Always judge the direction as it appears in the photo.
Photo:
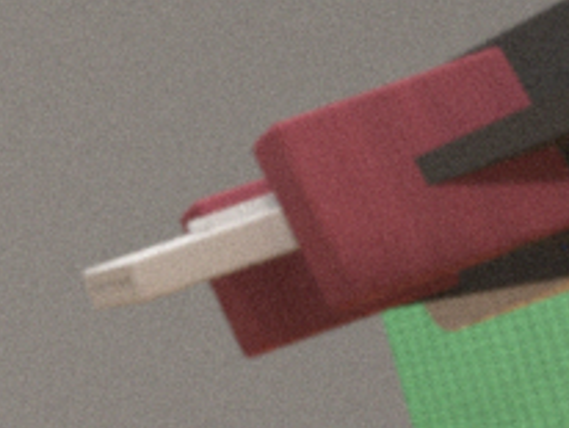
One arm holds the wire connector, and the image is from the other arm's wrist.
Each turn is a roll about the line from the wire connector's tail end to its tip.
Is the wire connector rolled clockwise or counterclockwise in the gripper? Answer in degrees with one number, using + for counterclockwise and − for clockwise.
-13

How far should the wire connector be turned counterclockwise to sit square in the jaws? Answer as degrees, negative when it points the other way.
13
